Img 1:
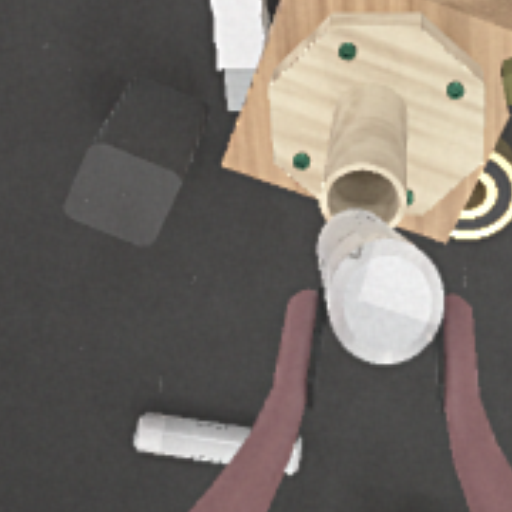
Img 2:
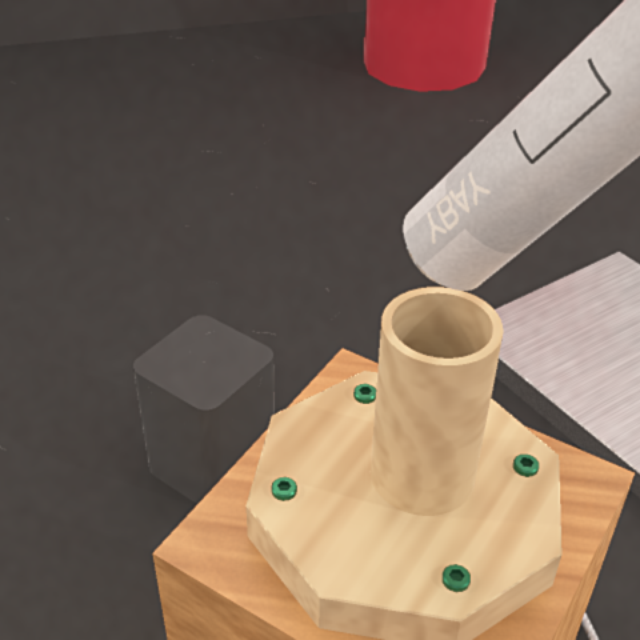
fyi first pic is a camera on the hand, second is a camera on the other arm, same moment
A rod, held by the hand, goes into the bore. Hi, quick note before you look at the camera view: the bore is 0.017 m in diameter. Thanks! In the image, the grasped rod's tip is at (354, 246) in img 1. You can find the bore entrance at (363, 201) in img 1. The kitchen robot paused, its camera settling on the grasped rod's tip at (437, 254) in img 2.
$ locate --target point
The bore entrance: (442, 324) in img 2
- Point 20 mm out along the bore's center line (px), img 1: (357, 258)
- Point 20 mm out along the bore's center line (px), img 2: (454, 225)
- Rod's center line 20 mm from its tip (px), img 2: (521, 179)
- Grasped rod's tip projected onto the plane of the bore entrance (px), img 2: (429, 317)
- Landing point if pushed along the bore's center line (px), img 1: (357, 209)
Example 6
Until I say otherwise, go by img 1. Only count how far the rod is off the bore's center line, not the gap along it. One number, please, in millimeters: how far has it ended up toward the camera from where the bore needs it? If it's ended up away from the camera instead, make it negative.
-2 mm
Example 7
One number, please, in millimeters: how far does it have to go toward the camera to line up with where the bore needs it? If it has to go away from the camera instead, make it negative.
+2 mm
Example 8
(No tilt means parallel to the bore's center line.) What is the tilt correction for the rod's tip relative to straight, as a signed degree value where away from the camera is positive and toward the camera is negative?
-33°
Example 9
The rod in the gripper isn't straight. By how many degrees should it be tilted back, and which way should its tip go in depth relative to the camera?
33°, tip toward the camera
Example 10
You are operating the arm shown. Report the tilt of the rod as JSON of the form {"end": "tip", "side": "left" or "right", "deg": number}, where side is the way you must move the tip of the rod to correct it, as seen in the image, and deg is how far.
{"end": "tip", "side": "right", "deg": 4}
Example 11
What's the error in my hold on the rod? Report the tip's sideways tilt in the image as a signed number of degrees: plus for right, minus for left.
-4°
